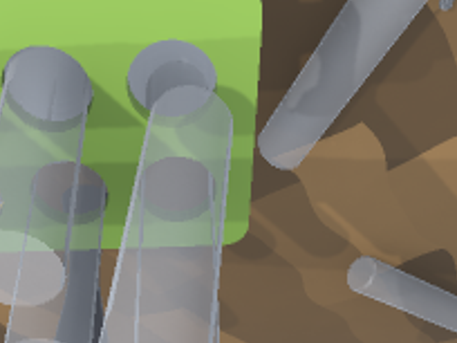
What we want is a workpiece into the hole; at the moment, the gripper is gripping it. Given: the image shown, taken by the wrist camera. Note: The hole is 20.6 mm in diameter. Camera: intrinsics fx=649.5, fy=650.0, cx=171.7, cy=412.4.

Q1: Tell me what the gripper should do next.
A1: Swing the workpiece's rear end 6° right, pivoting on its tip. Move the workpiece 4.2 mm left and 3.5 mm towards the camera. Then guide it straight in.
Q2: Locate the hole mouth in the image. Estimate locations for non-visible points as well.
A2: (171, 86)
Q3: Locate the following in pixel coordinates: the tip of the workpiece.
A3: (191, 124)
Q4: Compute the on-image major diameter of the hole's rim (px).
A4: 91
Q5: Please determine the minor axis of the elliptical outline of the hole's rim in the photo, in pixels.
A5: 88
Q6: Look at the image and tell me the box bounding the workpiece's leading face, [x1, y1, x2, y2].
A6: [153, 87, 228, 157]
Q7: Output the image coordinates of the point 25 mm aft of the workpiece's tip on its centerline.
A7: (179, 195)
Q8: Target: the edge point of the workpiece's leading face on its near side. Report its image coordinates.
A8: (191, 87)
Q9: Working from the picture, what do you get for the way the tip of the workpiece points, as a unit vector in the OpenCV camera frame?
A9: [0.11, -0.82, 0.56]
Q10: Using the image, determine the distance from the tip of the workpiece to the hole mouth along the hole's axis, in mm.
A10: 8.9
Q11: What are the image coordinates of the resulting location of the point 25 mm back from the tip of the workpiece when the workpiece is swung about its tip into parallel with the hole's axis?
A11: (192, 198)
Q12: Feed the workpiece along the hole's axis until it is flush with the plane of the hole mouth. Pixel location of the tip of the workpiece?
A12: (190, 100)
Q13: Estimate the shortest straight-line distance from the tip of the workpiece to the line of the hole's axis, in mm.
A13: 5.5
